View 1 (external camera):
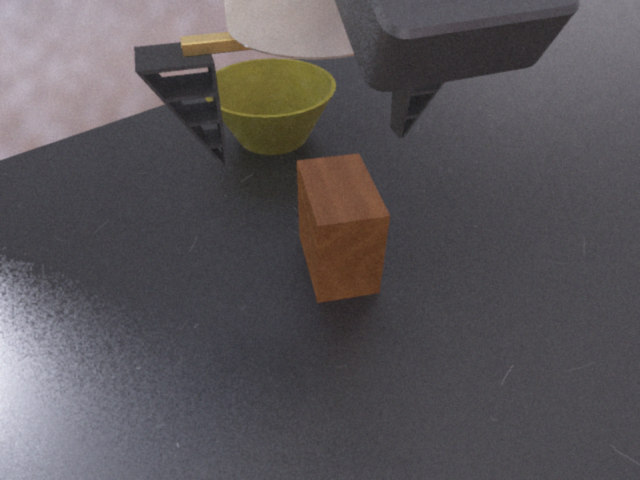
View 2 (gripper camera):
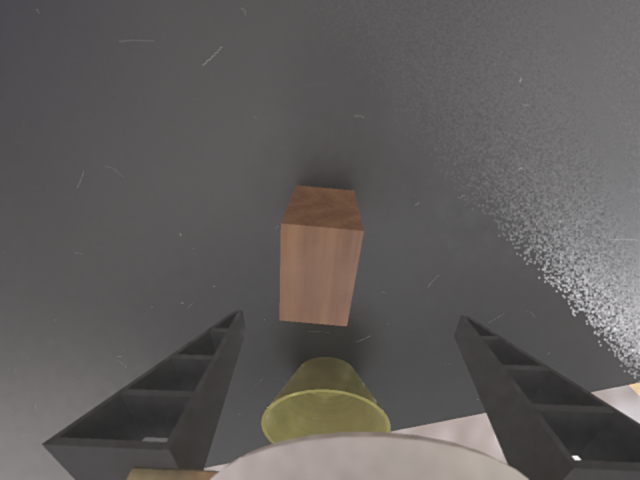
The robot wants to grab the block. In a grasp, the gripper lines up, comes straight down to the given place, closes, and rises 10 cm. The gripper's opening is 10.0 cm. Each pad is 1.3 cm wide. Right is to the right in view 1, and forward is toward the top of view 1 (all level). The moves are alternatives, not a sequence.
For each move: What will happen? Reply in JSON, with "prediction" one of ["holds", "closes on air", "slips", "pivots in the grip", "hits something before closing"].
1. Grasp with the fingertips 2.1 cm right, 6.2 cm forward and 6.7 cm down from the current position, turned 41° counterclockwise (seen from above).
{"prediction": "hits something before closing"}
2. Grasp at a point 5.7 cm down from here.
{"prediction": "holds"}
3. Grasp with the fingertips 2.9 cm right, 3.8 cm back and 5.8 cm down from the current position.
{"prediction": "slips"}
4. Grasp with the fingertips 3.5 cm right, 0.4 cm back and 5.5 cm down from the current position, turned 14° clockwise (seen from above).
{"prediction": "holds"}
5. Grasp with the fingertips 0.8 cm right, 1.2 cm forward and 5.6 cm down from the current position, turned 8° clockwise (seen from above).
{"prediction": "holds"}
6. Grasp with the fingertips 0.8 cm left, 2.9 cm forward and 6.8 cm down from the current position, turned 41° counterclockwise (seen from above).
{"prediction": "slips"}
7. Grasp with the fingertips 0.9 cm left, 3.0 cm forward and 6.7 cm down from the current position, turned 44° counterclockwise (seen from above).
{"prediction": "slips"}
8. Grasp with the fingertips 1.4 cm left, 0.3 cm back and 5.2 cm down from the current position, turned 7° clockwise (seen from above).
{"prediction": "hits something before closing"}
